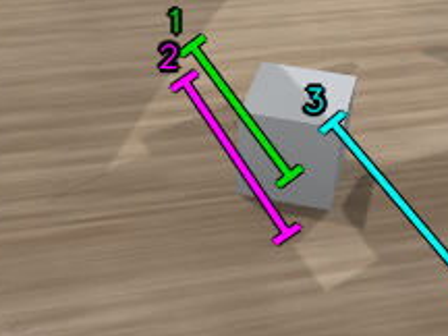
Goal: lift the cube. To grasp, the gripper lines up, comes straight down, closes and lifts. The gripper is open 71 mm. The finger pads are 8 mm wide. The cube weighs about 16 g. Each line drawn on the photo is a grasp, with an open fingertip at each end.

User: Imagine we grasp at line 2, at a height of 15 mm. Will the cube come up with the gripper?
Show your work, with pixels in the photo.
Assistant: Open fingertips: (184, 80) and (287, 234)
Way in: clear.
The fingers overlap it by 11 mm from their tips.
They only catch its edge, so the first finger pushes it aside.
Answer: No.
